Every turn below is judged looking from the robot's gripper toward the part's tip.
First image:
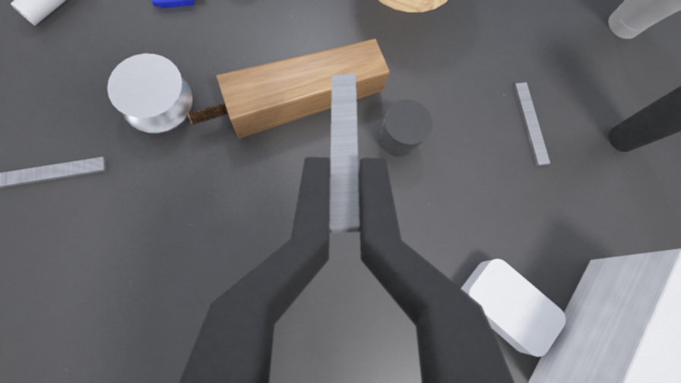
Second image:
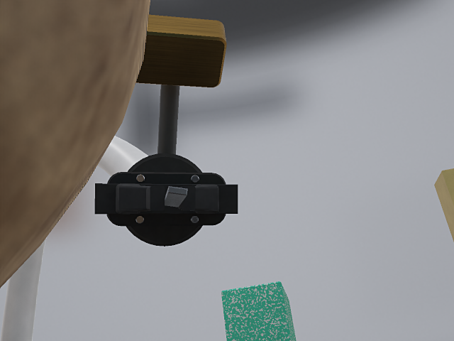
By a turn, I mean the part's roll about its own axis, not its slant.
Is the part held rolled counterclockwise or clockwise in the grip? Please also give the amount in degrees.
counterclockwise, 8 deg
